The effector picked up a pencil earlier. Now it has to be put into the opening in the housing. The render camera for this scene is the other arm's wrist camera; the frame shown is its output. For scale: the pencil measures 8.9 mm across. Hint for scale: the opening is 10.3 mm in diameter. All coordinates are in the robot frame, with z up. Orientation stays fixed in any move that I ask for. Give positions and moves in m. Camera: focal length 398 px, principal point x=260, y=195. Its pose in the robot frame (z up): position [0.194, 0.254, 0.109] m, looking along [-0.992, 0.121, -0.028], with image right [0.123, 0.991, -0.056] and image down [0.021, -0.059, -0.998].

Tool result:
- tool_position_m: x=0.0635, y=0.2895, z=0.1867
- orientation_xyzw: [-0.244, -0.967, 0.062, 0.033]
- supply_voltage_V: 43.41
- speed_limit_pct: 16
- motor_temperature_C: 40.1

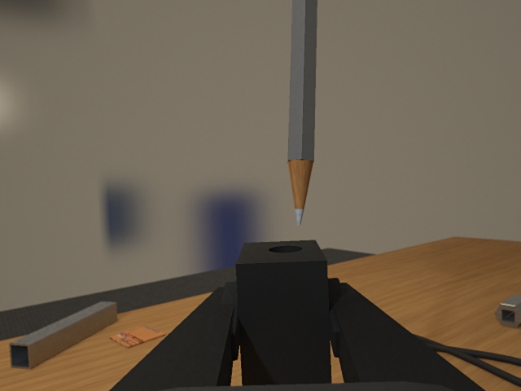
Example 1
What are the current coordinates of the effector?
x=0.0635, y=0.2895, z=0.1867
